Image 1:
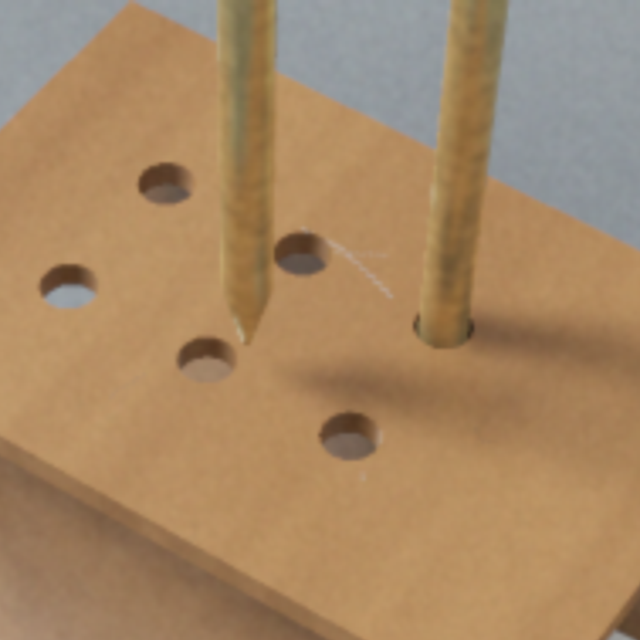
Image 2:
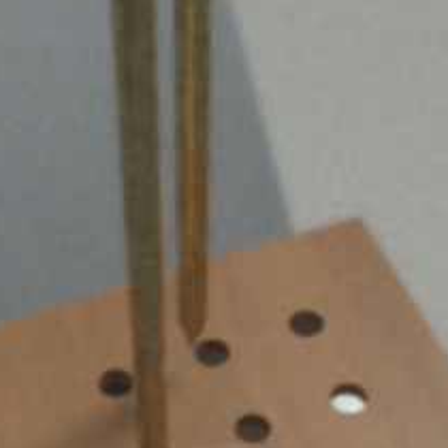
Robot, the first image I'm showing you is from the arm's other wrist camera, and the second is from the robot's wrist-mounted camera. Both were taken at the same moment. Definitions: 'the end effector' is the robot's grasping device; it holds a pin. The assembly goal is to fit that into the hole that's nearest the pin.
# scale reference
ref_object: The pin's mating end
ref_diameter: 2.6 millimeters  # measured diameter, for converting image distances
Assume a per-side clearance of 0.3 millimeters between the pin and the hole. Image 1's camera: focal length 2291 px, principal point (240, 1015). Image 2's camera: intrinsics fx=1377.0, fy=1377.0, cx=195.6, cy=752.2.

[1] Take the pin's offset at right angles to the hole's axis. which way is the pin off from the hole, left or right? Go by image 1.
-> right
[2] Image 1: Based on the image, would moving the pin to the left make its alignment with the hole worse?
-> No
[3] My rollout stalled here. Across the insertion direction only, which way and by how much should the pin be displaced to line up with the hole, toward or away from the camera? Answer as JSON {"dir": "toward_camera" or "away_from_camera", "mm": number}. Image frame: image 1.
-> {"dir": "away_from_camera", "mm": 0.7}
